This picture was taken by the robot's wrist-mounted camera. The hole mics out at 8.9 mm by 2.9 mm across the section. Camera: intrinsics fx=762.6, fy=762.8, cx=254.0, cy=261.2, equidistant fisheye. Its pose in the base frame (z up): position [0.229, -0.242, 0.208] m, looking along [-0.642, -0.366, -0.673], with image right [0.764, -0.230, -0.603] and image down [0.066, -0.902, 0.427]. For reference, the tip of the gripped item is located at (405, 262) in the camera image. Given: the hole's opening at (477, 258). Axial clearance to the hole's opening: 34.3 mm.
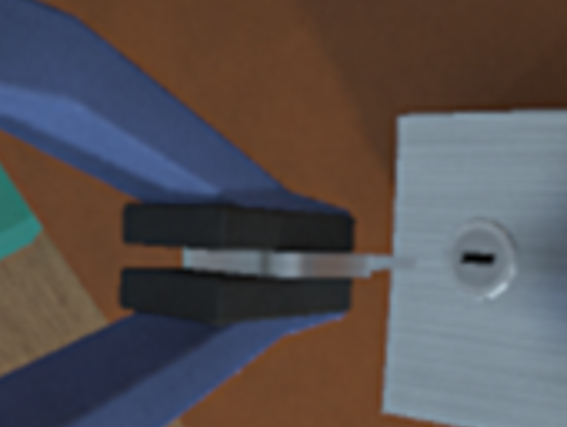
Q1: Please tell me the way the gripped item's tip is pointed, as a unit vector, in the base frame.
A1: [0.04, -0.43, -0.90]
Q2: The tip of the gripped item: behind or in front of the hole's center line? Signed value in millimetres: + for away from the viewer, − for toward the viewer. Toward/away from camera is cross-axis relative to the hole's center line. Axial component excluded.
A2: 1
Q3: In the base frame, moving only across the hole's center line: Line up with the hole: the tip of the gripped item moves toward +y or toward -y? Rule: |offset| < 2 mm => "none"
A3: none
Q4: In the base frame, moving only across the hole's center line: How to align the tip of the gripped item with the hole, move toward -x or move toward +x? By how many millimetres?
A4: +x, 1 mm
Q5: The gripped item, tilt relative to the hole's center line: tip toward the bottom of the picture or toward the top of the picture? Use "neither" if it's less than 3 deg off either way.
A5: neither
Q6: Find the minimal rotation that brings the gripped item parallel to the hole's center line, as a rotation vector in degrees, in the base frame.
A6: [0, 2, -1]
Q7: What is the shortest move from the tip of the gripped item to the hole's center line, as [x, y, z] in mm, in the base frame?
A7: [1.1, 0.8, -0.4]
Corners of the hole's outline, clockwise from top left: (461, 251), (495, 253), (494, 265), (460, 263)
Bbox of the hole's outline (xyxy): [460, 251, 495, 265]
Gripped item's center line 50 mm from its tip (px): (234, 260)
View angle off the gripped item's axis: 30.9 deg
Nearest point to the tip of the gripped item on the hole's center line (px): (410, 258)
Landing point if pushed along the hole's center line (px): (473, 261)
